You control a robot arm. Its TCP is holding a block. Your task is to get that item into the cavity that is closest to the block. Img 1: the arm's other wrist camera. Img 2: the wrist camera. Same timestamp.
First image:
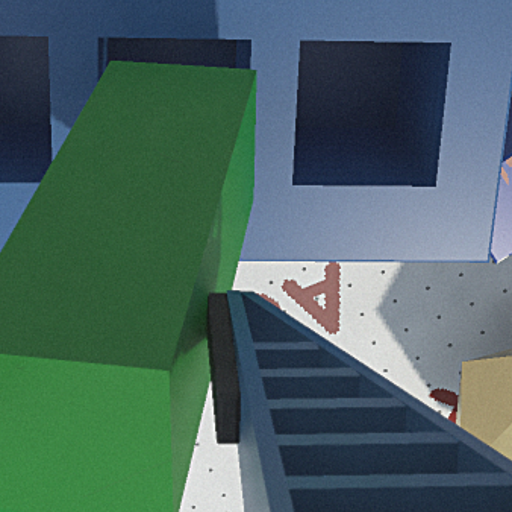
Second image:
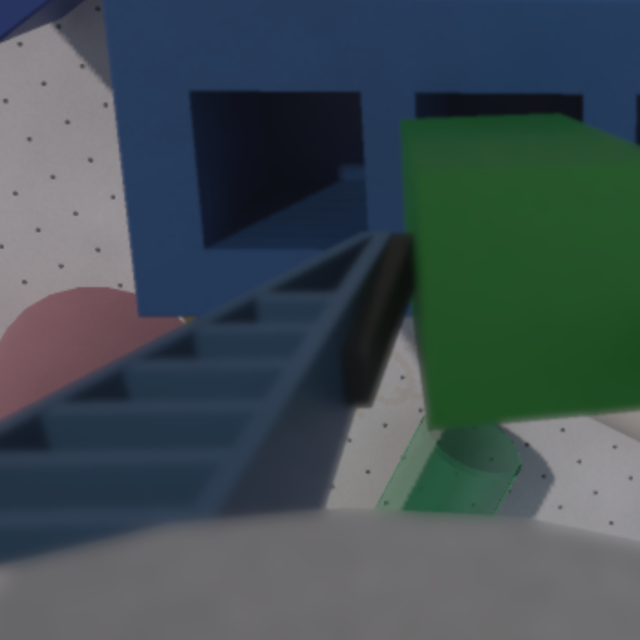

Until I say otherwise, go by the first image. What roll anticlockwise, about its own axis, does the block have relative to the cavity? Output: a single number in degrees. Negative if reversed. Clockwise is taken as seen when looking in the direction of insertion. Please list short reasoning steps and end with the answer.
Across its tip, its midline runs from [114, 126] to [255, 136]
Matched to the cavity, that would run from [114, 125] to [255, 137]
So it's rolled about 1° anticlockwise
Answer: +1
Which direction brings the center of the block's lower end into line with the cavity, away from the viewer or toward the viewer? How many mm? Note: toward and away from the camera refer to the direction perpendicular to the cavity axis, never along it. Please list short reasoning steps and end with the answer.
The first image: tip at [184, 131], cavity at [174, 113]
The second image: tip at [483, 194], cavity at [500, 173]
Let g be the gap along the axis, d the offset away from the first image's camera, and s the offset to the right in the first image
s ≈ 1.5 mm
In the first image it looks 2.8 mm out along the axis: 0.27 g + 0.96 d - 0.01 s = 2.8
In the second image it looks 3.5 mm out along the axis: 0.31 g - 0.89 d + 0.34 s = 3.5
Solving: g = 10.0 mm, d = 0.1 mm
Answer: Toward, 0.1 mm
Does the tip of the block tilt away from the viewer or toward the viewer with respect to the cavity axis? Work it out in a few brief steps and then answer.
Tip at [184, 131]
50 mm back along its center line: [107, 332]
If it were straight, that would be at [192, 263]
The difference has a component of 71.7 px away from the viewer
At about 8.15 px/mm, that's 71.7 / 8.15 = 8.8 mm
Its rear end leans asin(8.8 / 50) = 10° that way, so its tip points toward the viewer
Answer: Toward
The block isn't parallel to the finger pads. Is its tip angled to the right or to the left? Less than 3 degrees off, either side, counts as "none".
Right
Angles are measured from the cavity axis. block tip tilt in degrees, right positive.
12
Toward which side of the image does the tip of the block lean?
Right
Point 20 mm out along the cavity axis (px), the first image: [175, 151]
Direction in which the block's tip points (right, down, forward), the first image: [0.15, -0.53, 0.83]
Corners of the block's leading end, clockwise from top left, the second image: [400, 119], [559, 113], [564, 267], [406, 277]
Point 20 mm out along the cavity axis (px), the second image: [487, 218]
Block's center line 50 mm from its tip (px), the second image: [527, 256]
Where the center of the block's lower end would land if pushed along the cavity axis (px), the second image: [490, 173]
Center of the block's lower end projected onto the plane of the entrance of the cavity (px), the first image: [183, 113]
